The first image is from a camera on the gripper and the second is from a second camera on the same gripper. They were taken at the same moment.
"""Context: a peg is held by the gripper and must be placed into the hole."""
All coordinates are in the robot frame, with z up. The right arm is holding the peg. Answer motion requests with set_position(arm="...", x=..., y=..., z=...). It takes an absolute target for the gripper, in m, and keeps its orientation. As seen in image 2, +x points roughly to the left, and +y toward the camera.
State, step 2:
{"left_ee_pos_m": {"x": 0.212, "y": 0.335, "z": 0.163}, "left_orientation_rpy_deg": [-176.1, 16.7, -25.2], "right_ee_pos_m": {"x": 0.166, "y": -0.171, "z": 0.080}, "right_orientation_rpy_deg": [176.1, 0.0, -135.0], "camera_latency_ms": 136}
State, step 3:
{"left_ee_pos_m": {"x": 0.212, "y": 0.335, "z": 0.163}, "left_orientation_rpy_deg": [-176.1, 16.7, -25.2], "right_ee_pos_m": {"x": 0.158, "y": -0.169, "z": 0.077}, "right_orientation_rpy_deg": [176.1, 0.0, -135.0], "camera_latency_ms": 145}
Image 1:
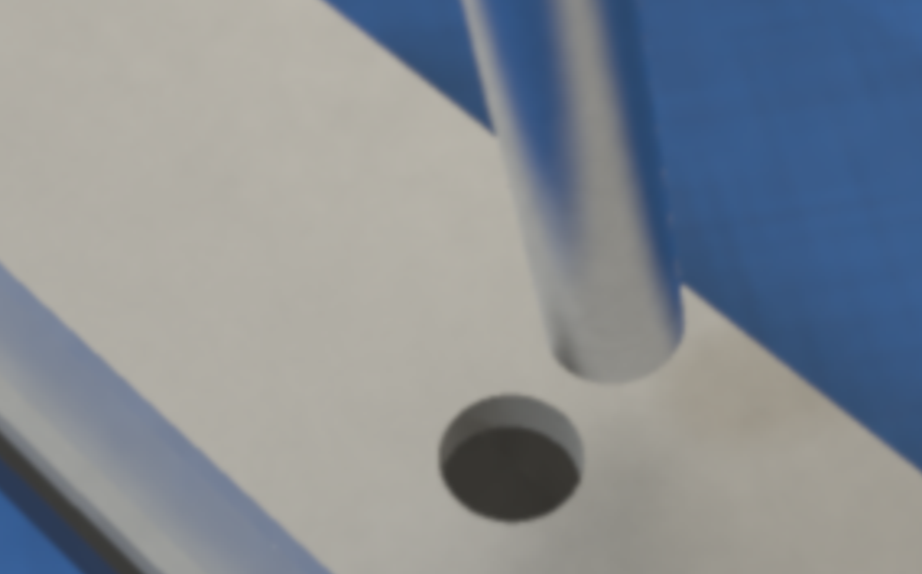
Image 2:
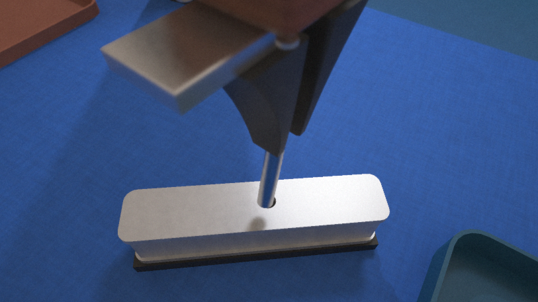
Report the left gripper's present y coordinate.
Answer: 0.335
